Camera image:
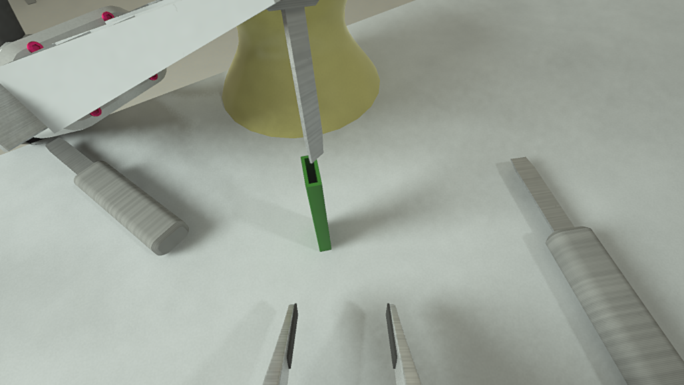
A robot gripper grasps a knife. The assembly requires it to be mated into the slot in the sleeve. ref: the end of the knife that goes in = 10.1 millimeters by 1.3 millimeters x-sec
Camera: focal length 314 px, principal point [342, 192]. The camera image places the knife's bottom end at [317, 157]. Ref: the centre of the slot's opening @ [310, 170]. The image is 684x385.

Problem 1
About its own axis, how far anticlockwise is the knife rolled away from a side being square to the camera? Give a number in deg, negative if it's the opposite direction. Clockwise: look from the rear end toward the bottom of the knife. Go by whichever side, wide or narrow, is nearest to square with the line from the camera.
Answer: -32.9
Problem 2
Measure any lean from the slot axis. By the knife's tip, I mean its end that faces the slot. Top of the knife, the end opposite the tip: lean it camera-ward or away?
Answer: Camera-ward
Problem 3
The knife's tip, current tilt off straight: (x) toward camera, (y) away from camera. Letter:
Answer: x
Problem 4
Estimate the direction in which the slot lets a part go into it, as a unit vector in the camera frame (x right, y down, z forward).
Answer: [0.04, 0.58, 0.81]
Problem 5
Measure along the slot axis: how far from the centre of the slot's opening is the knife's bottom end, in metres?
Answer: 0.003 m
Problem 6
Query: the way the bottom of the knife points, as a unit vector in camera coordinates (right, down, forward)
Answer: [0.10, 0.85, 0.52]
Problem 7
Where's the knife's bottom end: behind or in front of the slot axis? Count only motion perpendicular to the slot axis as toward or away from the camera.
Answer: Behind
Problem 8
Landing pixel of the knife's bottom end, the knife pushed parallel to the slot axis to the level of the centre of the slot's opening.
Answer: [318, 163]
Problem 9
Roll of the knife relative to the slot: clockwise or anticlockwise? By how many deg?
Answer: 35.1° clockwise
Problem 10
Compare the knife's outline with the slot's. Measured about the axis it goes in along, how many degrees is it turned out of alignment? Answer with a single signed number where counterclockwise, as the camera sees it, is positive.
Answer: -35.1 degrees
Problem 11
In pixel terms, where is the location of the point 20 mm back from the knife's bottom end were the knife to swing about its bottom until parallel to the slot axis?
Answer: [310, 113]
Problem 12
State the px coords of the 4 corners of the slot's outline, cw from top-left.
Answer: [304, 158], [313, 156], [318, 182], [308, 184]
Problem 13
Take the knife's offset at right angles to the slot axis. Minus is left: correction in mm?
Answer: -3 mm
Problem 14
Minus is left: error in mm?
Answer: 3 mm
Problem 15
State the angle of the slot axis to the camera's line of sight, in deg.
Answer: 40.5
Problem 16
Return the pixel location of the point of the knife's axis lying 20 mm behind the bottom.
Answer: [308, 101]
